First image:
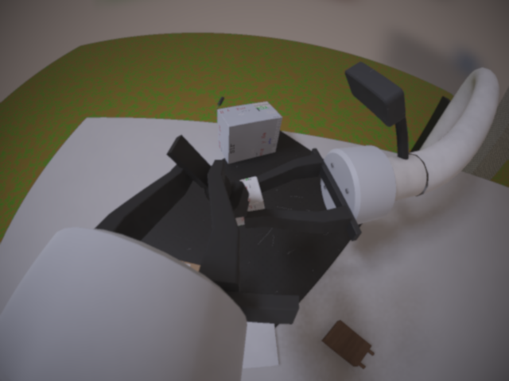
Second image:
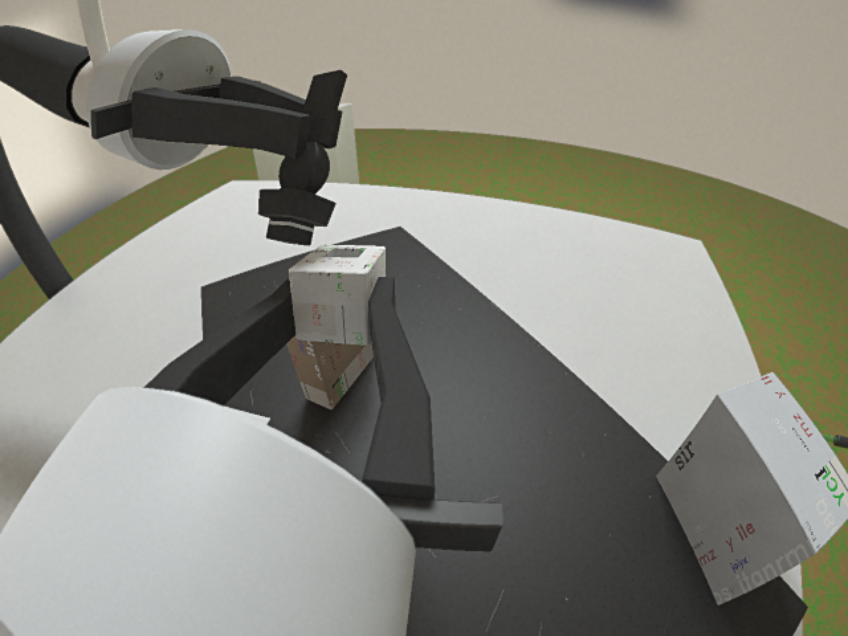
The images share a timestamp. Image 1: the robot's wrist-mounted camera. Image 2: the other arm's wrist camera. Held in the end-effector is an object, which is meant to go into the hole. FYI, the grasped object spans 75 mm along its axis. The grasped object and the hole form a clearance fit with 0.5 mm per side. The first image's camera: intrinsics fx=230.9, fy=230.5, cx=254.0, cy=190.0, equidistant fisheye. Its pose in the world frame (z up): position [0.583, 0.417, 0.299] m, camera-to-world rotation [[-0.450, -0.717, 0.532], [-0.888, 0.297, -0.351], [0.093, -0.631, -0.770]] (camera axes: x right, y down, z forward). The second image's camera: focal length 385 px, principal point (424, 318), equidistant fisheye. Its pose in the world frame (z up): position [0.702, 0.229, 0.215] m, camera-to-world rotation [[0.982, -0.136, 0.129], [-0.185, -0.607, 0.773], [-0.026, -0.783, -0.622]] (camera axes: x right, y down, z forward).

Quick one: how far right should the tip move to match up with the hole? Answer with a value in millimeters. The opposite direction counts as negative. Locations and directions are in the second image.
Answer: 22.5

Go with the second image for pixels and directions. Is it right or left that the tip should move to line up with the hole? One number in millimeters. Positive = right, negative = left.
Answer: 22.5

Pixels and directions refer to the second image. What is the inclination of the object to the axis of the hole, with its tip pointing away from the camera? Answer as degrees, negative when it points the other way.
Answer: -17

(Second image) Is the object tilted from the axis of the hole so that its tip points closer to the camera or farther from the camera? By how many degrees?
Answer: Closer, 17 degrees

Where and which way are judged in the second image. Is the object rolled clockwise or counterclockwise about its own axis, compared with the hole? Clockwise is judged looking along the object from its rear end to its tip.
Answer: Clockwise

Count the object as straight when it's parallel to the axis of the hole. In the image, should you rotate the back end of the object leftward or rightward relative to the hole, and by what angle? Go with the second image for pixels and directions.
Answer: Leftward, 14°

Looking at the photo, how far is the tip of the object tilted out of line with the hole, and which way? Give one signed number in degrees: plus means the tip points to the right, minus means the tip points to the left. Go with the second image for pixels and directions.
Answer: -14°
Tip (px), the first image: (241, 210)
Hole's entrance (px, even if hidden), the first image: (231, 195)
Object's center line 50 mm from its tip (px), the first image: (199, 170)
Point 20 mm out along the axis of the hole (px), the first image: (225, 180)
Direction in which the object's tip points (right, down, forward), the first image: [0.51, 0.58, 0.64]
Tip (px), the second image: (288, 242)
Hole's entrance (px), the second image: (344, 252)
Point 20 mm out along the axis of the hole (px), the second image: (343, 202)
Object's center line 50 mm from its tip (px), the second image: (315, 125)
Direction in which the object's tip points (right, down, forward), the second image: [-0.19, 0.98, 0.08]
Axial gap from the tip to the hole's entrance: 5.3 mm
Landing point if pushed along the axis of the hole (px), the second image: (289, 255)
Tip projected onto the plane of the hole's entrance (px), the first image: (242, 214)

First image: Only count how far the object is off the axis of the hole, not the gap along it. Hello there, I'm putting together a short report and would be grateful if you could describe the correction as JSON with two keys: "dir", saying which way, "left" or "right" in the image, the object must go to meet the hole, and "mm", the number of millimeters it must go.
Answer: {"dir": "left", "mm": 3.4}
